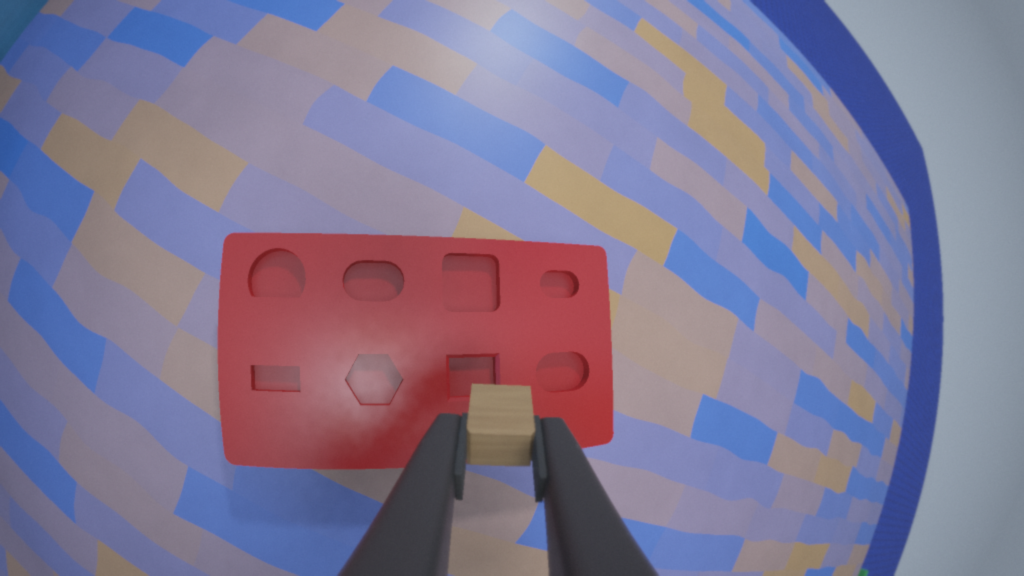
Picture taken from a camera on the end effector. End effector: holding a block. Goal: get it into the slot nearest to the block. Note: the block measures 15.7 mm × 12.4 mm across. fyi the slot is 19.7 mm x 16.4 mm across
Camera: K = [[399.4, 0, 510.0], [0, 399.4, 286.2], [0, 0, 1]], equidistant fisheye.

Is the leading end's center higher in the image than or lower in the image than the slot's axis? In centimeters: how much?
Lower, 0.26 cm
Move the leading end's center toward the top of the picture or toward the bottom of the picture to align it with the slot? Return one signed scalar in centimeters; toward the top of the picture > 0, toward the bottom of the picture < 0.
0.26
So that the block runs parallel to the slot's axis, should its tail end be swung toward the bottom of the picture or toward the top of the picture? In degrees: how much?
Up, 29 degrees
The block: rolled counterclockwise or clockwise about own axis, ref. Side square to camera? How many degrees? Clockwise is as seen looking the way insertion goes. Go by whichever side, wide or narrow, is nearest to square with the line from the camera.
Clockwise, 2 degrees
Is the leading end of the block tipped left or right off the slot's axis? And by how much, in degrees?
Right, 15 degrees
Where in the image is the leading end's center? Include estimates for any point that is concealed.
(500, 401)
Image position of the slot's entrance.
(473, 377)
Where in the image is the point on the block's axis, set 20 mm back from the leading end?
(499, 450)
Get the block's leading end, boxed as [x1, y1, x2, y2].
[474, 384, 526, 416]
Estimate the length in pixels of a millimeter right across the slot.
2.4
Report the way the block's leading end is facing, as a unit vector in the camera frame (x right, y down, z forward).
[-0.02, -0.35, 0.94]
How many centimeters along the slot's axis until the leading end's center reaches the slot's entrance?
Unclear when looking along the axis: probably 5.00 to 6.80 cm. A look from the side would settle it.
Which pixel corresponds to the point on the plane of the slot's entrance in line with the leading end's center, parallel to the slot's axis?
(461, 383)
